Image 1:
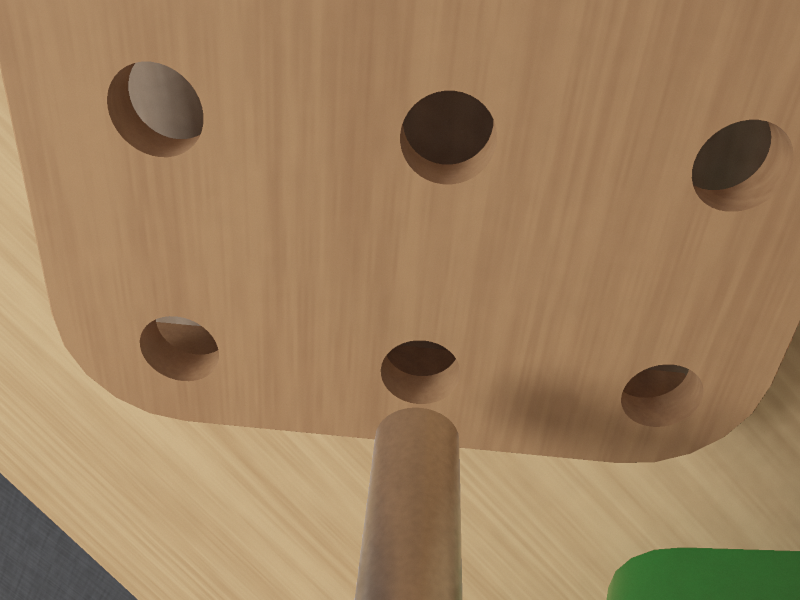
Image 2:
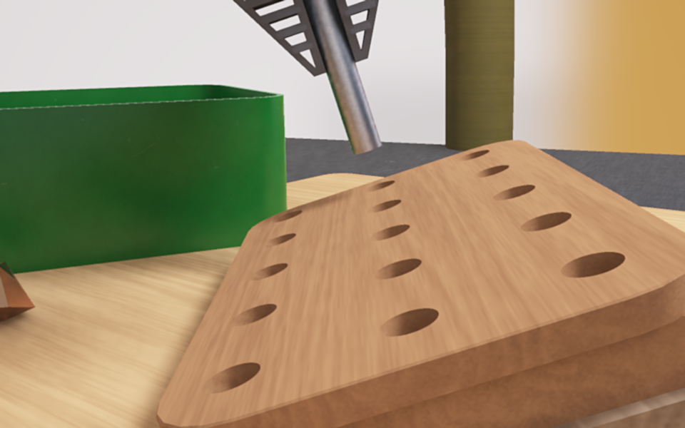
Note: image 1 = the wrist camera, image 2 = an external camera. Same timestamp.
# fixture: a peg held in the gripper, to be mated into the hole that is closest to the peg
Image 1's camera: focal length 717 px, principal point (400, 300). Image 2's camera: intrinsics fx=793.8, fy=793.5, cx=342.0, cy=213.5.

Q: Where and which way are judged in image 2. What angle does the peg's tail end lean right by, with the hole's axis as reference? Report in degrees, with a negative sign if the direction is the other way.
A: 0.2
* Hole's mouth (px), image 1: (420, 373)
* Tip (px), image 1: (417, 440)
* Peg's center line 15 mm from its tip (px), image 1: (412, 534)
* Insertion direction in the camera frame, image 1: [0.05, -0.52, 0.85]
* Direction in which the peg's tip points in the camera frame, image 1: [0.06, -0.52, 0.85]
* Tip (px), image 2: (367, 149)
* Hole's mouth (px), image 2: (379, 186)
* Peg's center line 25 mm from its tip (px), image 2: (345, 81)
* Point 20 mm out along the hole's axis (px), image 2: (362, 133)
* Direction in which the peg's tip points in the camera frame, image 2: [0.32, 0.93, 0.20]
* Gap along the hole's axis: 14.0 mm
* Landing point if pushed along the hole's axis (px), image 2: (379, 186)
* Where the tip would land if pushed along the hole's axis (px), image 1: (420, 373)
